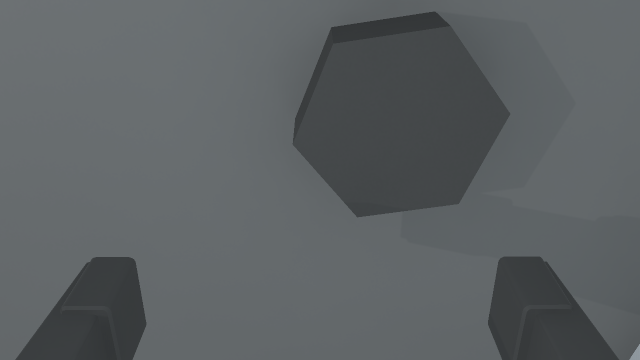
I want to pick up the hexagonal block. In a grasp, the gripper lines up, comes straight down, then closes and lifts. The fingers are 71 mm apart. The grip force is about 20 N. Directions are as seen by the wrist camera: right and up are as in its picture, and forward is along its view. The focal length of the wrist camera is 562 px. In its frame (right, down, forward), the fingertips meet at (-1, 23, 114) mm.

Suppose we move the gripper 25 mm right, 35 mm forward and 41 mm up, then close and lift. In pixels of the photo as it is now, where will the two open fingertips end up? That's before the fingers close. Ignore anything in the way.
(276, 110) and (545, 109)

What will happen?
It's held firmly, and lifts cleanly.
